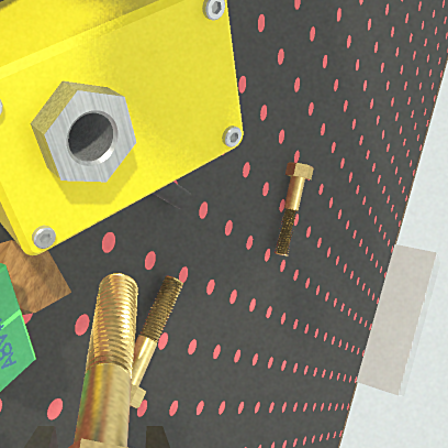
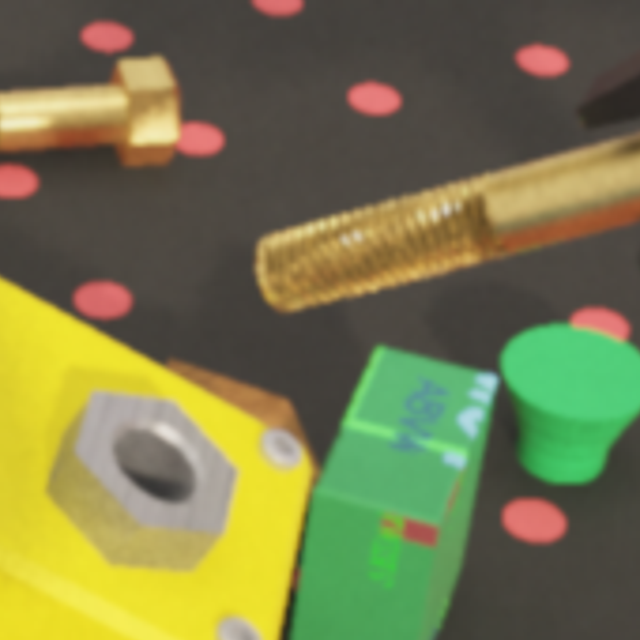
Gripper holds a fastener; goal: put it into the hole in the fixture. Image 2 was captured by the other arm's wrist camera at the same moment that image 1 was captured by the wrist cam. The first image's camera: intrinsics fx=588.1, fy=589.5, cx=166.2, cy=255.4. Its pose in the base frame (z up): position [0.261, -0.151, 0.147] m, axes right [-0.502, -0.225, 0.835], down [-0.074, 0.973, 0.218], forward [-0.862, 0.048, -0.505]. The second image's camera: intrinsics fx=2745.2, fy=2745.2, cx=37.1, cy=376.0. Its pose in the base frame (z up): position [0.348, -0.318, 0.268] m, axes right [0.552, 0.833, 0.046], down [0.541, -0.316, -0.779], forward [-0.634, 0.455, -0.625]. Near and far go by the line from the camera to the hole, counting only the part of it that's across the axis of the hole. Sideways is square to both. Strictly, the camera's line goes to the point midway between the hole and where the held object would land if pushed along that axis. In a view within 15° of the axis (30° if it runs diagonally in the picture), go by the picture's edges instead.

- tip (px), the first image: x=118, y=288
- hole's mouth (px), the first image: x=92, y=138
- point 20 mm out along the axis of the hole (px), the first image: x=139, y=172
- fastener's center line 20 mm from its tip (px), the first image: x=112, y=342
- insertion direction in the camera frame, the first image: [-0.54, -0.46, 0.70]
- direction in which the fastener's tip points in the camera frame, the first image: [0.00, -0.54, 0.84]
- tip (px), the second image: x=275, y=274
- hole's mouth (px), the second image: x=158, y=461
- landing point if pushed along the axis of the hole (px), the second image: x=257, y=298
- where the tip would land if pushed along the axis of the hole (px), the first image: x=109, y=279

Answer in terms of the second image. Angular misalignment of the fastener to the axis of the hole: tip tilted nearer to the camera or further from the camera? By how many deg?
nearer, 0.1°

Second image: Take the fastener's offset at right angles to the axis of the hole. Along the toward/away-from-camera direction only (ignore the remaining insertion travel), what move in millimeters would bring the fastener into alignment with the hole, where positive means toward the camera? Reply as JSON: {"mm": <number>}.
{"mm": 38}

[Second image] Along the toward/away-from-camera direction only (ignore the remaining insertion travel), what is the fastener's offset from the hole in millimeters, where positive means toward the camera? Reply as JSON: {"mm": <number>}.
{"mm": -38}
